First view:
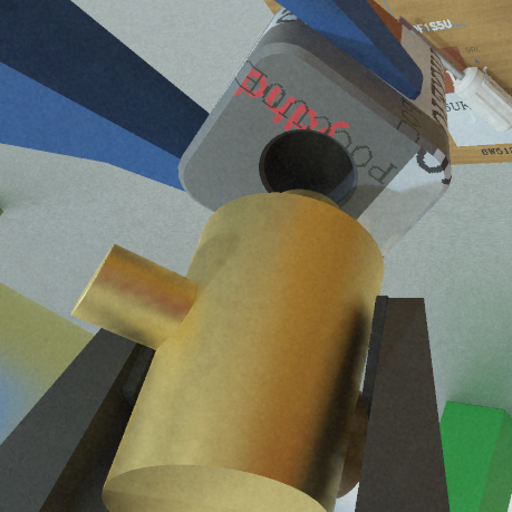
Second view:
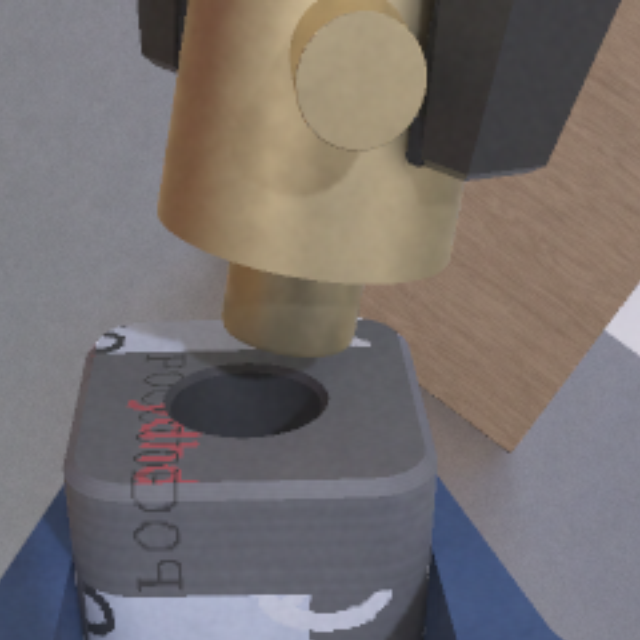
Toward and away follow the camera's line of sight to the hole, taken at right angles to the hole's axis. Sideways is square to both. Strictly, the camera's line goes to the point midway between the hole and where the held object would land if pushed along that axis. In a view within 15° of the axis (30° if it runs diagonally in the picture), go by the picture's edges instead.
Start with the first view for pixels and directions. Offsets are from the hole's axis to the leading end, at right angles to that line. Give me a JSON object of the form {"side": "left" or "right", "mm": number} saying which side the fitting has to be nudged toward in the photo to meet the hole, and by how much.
{"side": "left", "mm": 1.6}
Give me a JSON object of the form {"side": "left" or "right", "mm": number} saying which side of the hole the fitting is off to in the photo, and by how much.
{"side": "right", "mm": 1.6}
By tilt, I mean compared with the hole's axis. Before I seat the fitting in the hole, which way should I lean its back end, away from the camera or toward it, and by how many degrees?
Toward the camera, by 9.9 degrees.
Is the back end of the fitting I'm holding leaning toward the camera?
No.
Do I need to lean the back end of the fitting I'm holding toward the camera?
Yes.
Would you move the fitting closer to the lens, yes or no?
Yes
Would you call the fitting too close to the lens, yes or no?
No
